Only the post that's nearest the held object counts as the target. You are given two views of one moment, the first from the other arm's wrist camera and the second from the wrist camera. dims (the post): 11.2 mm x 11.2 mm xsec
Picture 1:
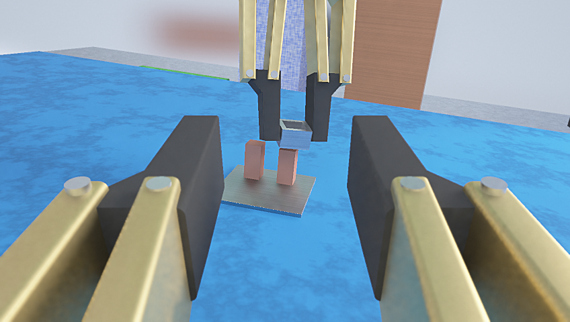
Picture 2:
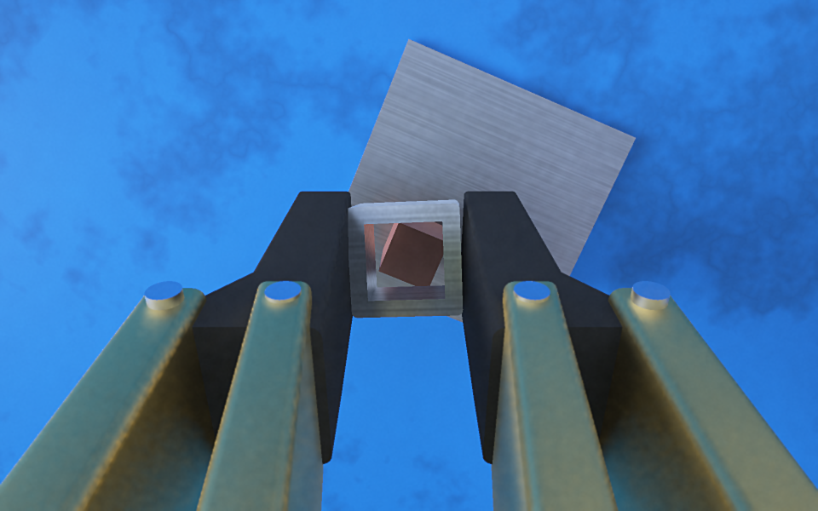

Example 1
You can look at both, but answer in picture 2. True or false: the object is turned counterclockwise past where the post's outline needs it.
True

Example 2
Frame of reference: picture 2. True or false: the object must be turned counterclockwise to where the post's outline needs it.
False

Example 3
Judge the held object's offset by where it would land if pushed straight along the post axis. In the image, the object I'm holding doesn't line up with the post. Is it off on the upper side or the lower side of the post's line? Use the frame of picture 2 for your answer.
upper

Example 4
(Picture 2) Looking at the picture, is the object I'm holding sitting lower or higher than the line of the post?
higher

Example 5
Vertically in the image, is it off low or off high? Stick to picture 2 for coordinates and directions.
High

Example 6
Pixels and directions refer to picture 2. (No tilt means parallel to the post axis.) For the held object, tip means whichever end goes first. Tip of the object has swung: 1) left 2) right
2

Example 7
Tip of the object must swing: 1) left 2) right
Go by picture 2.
1

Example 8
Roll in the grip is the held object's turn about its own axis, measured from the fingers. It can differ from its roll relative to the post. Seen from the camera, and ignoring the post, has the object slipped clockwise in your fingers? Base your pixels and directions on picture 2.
No

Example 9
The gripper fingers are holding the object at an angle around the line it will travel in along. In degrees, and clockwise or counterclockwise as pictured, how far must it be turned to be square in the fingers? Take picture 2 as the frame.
2 degrees, clockwise

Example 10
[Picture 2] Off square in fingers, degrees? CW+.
-2°

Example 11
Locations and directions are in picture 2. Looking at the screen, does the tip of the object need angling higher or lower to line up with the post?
Higher

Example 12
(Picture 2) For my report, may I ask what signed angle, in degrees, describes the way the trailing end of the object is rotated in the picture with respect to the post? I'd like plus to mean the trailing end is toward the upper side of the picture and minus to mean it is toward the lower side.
+3°

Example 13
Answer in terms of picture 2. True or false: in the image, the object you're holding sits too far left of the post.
True

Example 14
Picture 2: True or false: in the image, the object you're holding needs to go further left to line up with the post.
False
